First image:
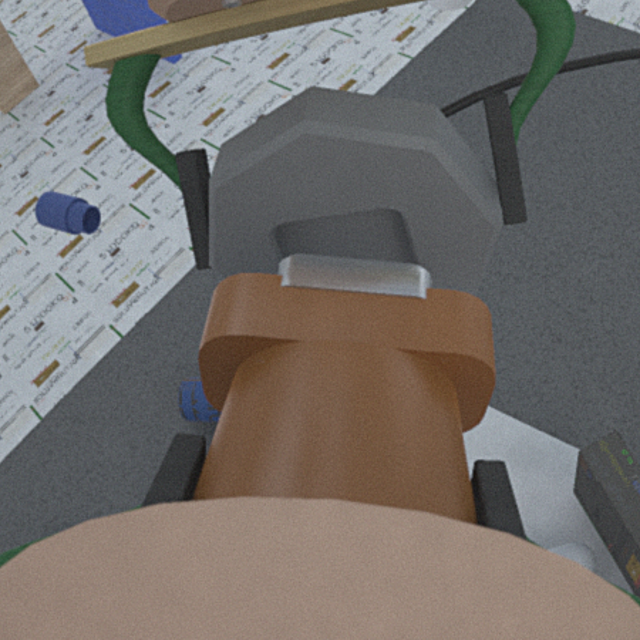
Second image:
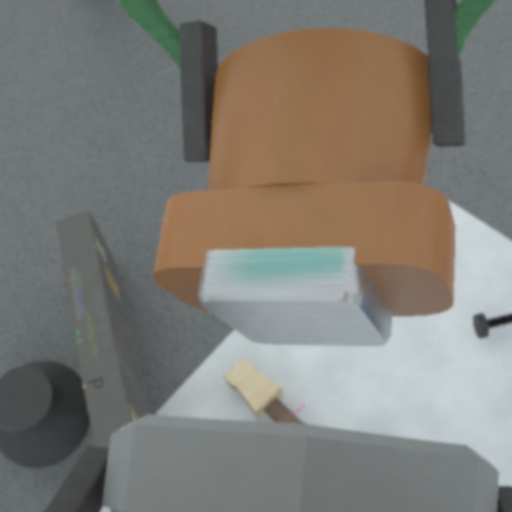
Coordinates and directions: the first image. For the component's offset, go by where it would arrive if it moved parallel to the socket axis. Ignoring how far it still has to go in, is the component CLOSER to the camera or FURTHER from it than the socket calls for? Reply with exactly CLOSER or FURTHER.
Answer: CLOSER
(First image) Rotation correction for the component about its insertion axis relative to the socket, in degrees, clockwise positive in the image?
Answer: -18
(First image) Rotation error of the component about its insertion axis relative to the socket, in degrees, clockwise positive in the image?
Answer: +18
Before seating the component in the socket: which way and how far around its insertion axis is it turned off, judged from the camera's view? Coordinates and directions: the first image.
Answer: clockwise 18°
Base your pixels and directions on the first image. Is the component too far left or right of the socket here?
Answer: right
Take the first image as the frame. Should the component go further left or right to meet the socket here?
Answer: left
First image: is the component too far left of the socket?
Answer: no
